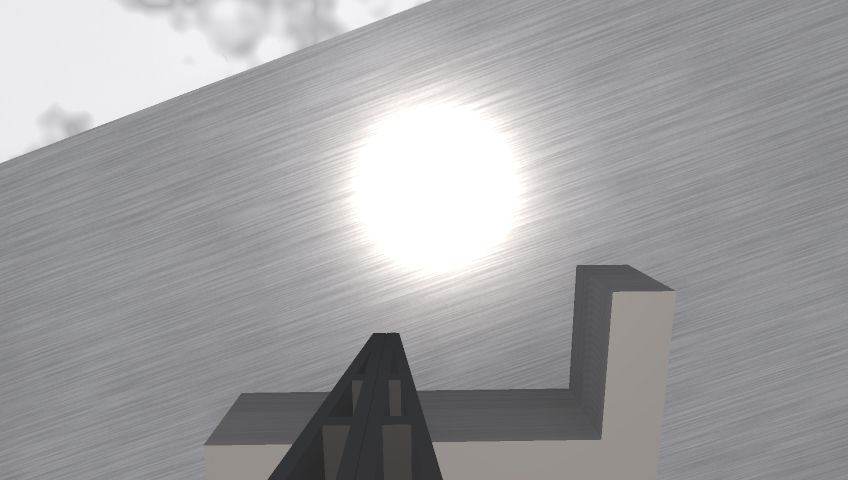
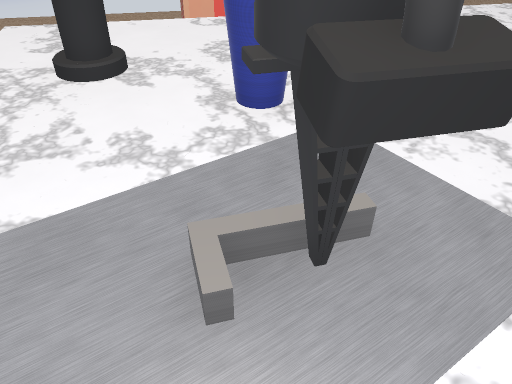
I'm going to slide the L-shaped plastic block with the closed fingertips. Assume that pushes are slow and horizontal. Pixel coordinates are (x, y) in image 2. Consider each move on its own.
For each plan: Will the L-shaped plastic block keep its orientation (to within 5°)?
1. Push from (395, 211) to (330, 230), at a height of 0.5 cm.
Yes.
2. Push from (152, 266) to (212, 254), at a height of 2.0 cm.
Yes.
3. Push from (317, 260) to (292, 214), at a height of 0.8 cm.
No.
